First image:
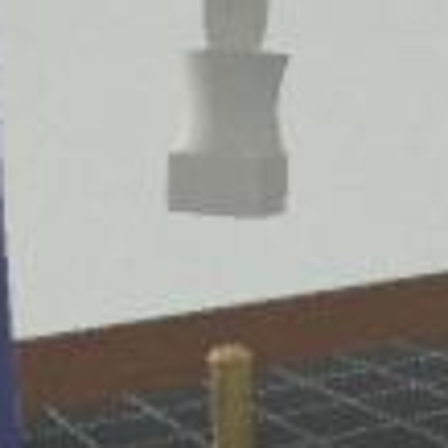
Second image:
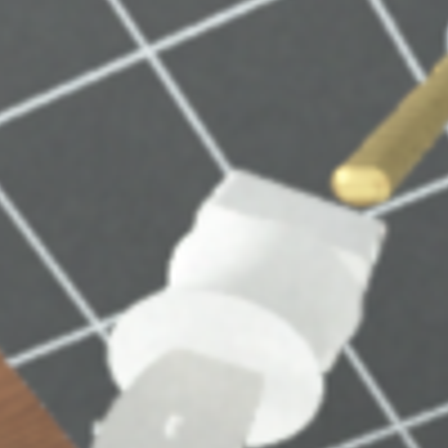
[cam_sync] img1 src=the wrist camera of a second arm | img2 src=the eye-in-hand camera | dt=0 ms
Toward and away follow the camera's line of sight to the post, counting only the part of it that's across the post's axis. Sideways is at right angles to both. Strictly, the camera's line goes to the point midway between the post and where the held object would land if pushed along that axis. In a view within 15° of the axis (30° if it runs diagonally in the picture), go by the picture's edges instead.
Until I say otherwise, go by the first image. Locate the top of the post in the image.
(229, 348)
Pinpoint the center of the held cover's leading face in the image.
(226, 211)
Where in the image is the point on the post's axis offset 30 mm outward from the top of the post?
(215, 131)
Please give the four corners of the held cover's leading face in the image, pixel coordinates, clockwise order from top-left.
(162, 210), (197, 203), (287, 212), (257, 219)
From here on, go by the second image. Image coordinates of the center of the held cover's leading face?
(292, 251)
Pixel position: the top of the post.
(358, 190)
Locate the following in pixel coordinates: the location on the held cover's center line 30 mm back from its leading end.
(181, 427)
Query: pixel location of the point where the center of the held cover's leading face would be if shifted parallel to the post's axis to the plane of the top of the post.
(363, 172)
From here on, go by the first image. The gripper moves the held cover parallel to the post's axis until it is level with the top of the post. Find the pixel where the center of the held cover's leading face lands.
(234, 345)
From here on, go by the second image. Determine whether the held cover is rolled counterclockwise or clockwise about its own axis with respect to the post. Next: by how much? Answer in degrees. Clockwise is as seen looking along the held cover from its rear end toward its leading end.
clockwise, 27.5 degrees
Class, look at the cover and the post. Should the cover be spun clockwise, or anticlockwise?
anticlockwise
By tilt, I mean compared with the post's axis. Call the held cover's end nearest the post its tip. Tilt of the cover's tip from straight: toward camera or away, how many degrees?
Away, 4.9°
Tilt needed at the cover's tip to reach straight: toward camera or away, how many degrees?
Toward, 4.9°
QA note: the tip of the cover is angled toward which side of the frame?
Left
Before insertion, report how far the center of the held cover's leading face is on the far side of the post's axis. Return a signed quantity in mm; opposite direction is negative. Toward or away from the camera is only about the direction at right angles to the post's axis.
-2.0
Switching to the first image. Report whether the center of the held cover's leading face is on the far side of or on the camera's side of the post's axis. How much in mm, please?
far side, 2.0 mm
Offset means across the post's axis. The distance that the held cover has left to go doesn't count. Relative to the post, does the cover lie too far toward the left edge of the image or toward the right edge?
It lies too far toward the right edge.
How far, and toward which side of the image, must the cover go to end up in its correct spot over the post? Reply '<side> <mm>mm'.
left 0.8mm
